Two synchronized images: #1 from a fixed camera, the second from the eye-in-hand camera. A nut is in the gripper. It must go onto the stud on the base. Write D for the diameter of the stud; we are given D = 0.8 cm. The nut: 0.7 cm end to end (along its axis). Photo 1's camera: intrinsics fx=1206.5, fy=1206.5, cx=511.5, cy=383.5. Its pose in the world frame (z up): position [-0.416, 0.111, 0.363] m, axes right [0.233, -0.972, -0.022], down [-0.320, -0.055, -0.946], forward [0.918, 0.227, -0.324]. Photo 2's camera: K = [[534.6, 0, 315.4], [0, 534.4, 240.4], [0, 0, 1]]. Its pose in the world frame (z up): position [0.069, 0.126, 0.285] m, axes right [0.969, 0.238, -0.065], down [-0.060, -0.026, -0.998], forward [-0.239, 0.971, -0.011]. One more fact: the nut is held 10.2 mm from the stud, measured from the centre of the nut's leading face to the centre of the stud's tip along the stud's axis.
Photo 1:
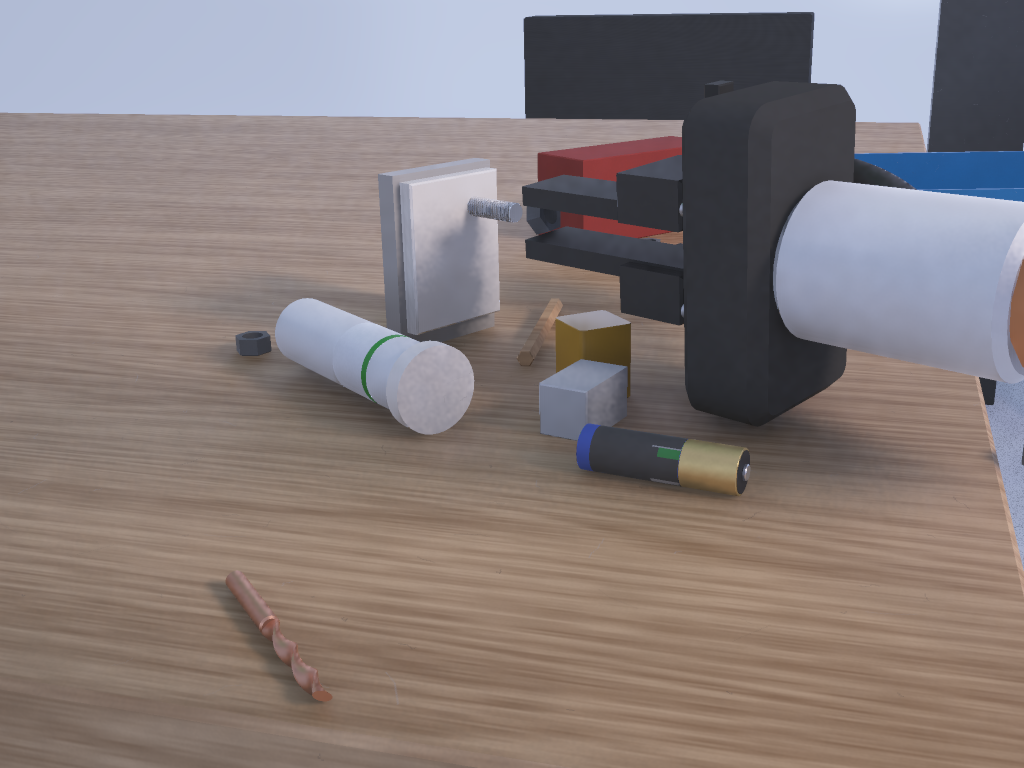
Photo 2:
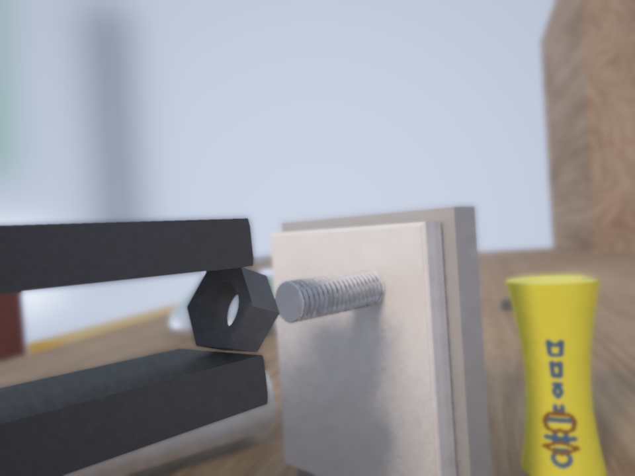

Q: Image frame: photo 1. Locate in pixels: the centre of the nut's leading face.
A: [536, 217]
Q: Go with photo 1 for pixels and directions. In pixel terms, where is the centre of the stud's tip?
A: [516, 212]
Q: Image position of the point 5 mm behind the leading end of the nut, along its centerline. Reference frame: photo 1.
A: [546, 214]
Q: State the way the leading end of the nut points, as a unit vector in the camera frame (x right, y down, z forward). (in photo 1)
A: [-0.77, 0.14, 0.62]
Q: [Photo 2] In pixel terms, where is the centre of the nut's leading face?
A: [246, 313]
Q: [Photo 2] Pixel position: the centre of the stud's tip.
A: [287, 302]
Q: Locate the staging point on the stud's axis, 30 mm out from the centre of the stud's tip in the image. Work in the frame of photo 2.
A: [133, 330]
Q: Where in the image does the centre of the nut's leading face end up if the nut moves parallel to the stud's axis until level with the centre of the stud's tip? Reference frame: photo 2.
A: [291, 305]
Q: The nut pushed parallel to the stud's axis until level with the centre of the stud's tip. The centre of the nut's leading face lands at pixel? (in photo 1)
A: [517, 213]
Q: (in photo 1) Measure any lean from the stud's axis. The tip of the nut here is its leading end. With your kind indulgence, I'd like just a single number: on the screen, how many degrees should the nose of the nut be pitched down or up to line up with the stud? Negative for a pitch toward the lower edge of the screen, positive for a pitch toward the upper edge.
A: +20°
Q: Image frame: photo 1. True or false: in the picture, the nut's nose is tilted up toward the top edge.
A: False
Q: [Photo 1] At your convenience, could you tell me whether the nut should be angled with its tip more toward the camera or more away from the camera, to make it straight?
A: Away
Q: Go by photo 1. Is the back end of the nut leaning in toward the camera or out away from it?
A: away
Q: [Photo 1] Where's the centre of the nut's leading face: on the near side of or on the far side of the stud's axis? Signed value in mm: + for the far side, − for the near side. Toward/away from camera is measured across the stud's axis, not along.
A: 1
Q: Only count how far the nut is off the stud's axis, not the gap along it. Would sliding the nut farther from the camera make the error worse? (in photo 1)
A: Yes
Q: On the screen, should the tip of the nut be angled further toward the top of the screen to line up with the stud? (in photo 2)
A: Yes
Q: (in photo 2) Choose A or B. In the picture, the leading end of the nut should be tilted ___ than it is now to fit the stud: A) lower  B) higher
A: B
